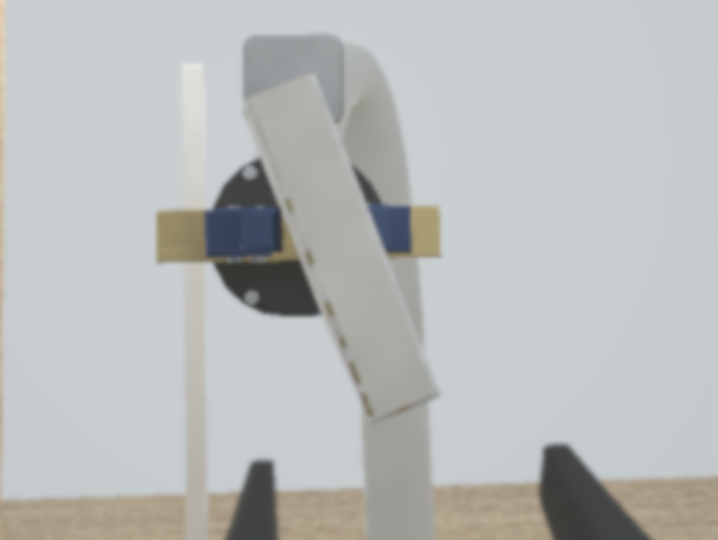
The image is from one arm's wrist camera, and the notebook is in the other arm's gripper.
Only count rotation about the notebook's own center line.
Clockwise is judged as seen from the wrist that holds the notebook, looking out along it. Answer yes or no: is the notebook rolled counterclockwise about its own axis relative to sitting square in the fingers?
No

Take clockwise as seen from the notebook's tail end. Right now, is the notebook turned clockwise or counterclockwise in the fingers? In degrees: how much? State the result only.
21 degrees clockwise

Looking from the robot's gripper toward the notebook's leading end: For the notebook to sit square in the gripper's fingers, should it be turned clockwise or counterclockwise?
Counterclockwise

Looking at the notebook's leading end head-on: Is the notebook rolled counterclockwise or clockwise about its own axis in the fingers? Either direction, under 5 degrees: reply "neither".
Counterclockwise
